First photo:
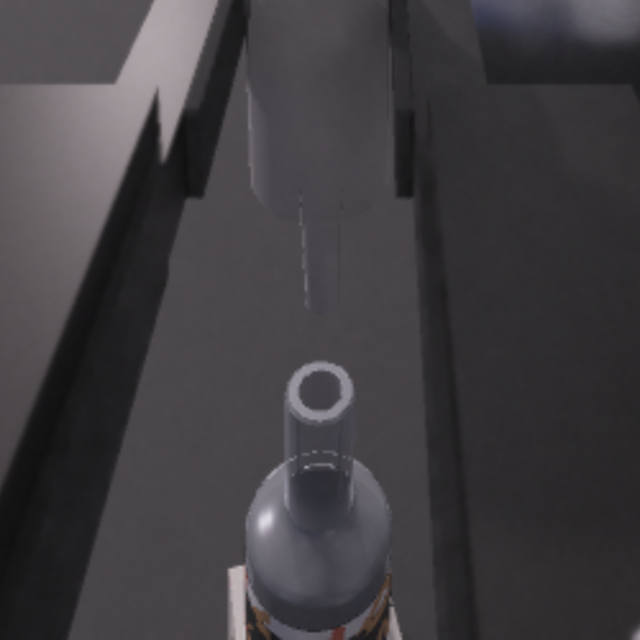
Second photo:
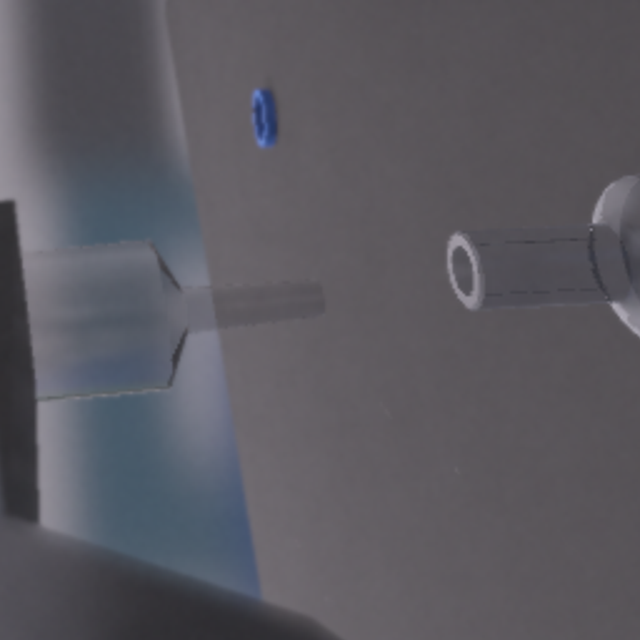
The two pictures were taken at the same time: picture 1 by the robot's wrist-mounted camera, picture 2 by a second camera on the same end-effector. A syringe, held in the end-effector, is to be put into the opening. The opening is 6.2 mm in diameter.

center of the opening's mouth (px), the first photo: [320, 390]
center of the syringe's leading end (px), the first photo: [322, 301]
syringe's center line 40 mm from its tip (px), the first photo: [318, 20]
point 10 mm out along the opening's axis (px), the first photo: [321, 327]
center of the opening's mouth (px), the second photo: [462, 270]
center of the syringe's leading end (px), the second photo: [319, 297]
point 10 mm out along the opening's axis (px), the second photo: [381, 275]
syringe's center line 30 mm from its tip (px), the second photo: [71, 321]
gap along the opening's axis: 19 mm
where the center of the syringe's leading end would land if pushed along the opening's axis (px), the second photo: [484, 288]
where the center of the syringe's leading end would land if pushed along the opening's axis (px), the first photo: [321, 429]
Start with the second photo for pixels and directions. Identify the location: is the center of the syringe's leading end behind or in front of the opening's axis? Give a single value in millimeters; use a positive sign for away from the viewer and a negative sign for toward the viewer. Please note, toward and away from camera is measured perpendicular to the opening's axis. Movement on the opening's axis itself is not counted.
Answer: -5
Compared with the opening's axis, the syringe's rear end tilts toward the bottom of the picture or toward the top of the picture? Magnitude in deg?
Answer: down, 2.3 degrees
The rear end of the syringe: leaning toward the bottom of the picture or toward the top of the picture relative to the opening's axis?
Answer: down
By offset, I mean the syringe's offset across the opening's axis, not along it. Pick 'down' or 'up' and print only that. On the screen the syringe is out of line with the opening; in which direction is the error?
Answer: down
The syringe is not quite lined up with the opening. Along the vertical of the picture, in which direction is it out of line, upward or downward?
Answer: Downward
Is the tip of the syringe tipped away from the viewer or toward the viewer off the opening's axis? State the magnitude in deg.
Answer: away, 2.0 degrees
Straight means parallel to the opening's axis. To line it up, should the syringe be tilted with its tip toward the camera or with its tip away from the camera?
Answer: Tilt it 2.0° with its tip toward the camera.
